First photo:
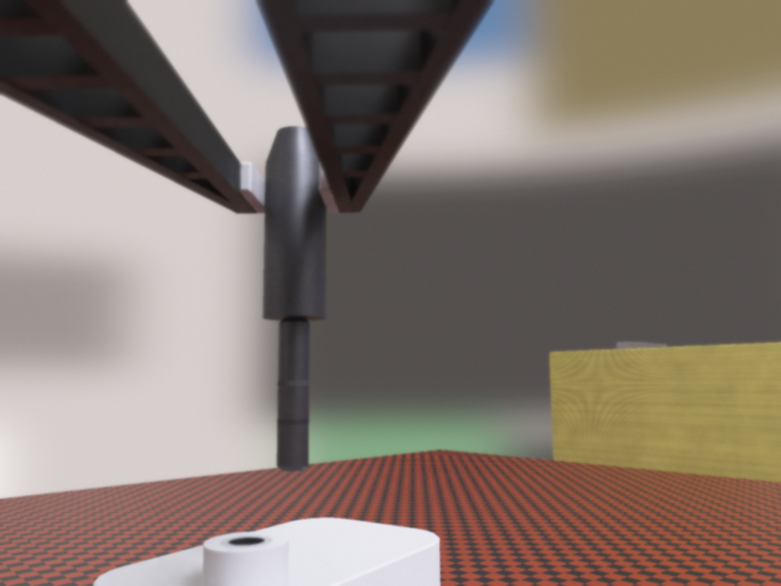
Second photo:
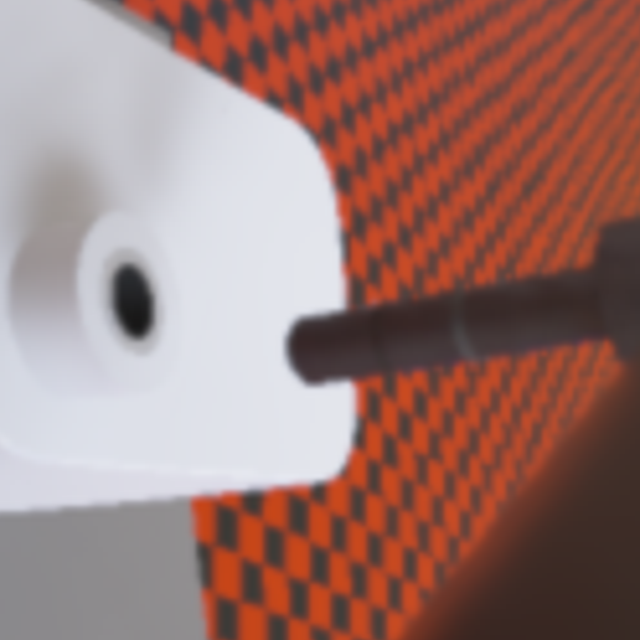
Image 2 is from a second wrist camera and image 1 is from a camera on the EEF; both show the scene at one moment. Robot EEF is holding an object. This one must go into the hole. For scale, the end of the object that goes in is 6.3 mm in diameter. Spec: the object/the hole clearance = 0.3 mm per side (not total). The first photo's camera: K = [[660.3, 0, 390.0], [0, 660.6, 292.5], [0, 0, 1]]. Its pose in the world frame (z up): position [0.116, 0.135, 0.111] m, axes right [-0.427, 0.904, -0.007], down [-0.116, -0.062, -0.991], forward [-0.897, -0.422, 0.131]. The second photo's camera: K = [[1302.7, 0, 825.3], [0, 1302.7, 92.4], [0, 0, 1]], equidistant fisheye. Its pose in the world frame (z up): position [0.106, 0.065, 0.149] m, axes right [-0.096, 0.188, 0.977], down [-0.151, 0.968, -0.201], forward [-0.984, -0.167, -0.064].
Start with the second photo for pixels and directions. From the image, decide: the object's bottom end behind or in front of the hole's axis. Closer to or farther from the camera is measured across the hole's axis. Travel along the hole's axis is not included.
behind
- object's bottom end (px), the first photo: (292, 470)
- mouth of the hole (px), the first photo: (246, 541)
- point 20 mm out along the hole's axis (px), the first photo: (248, 434)
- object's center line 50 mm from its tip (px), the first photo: (295, 222)
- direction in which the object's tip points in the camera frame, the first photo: [0.01, 0.99, -0.13]
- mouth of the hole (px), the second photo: (132, 301)
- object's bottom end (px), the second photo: (296, 353)
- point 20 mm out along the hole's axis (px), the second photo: (325, 266)
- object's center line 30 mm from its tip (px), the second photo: (619, 298)
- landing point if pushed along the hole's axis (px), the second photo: (178, 371)
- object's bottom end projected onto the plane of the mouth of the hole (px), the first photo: (291, 537)
